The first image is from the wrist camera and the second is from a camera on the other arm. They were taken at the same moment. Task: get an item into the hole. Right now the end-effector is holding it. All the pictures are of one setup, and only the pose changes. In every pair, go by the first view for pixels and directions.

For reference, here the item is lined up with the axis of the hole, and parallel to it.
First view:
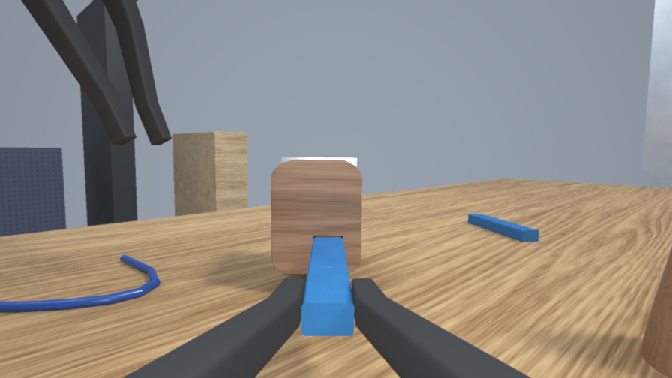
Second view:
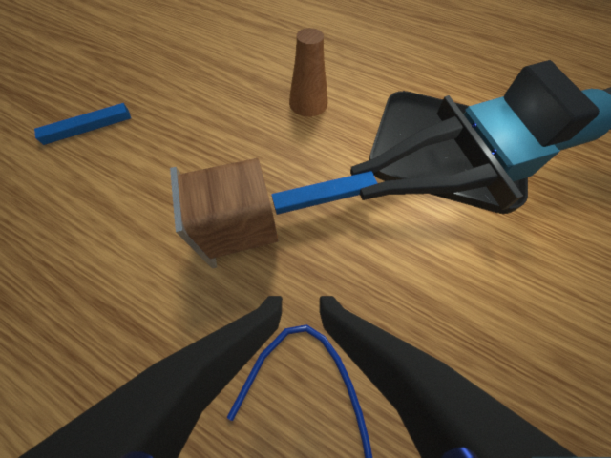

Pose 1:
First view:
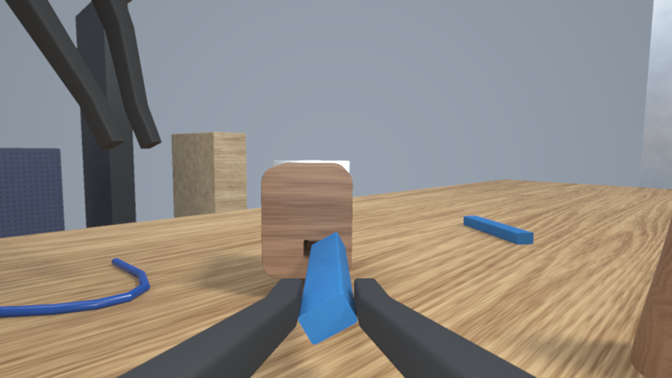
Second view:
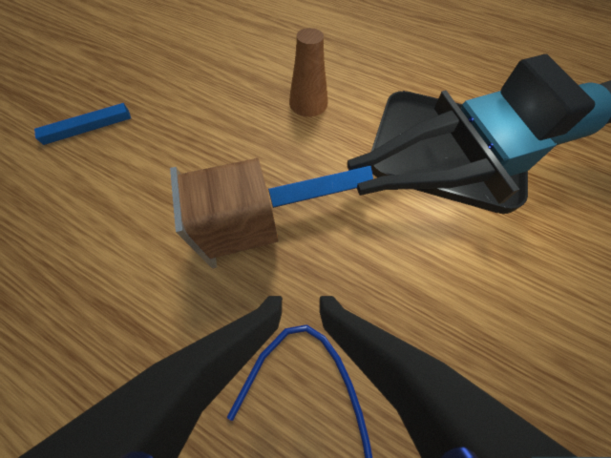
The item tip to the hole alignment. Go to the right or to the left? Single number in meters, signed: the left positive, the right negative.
0.006
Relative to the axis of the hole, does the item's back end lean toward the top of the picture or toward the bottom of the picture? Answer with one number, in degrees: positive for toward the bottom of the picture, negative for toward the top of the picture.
0.0
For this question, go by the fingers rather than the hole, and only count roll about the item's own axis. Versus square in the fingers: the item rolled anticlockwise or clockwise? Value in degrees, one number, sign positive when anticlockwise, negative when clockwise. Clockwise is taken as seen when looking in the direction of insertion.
29.3
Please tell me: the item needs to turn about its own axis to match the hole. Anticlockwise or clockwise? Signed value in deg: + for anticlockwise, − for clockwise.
-29.3
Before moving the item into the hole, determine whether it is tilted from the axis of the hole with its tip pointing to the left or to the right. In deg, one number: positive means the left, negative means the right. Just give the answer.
0.0
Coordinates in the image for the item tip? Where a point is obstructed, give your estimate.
(328, 246)

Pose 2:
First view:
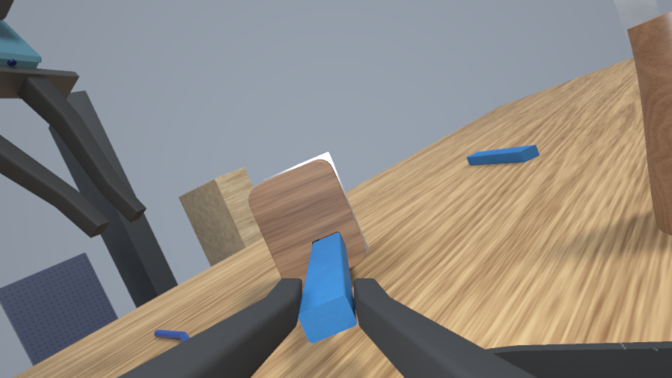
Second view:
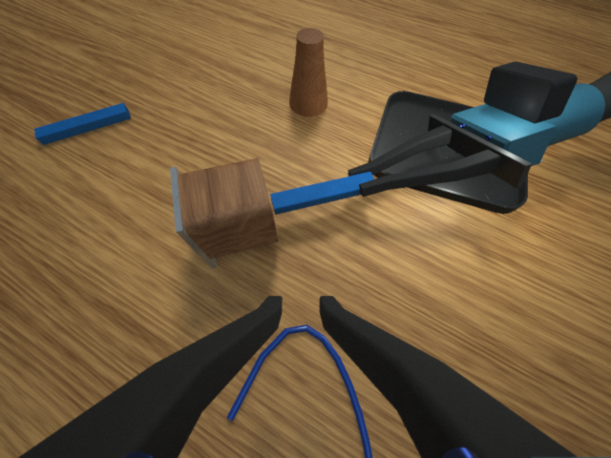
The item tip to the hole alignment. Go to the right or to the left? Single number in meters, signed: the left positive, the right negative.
0.000
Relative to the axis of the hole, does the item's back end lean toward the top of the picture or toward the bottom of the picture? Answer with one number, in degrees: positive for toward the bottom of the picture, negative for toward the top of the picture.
0.1
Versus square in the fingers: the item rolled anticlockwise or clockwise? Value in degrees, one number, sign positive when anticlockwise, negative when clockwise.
23.3
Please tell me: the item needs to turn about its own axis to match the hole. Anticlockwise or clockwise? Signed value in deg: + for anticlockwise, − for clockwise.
0.0
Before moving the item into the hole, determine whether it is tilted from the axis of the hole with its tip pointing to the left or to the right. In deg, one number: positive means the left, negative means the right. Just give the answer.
-0.3
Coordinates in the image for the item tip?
(329, 246)
